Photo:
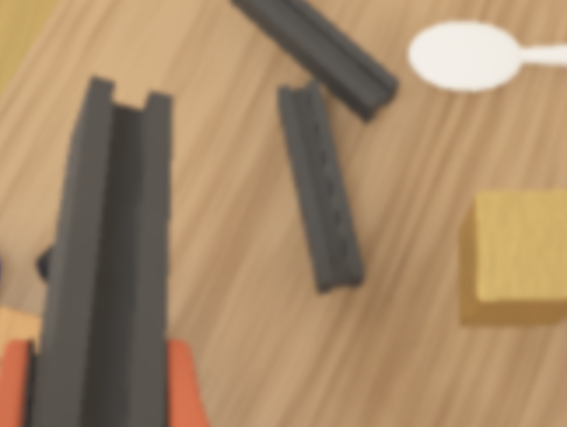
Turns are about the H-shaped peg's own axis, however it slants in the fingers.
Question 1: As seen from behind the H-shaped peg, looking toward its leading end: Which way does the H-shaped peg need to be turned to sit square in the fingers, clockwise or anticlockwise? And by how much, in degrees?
16° anticlockwise
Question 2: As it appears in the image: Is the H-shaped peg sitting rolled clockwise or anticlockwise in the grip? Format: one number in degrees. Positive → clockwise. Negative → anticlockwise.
+16
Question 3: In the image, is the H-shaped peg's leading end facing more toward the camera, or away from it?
away
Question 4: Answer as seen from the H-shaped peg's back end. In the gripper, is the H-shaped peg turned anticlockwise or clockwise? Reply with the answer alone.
clockwise
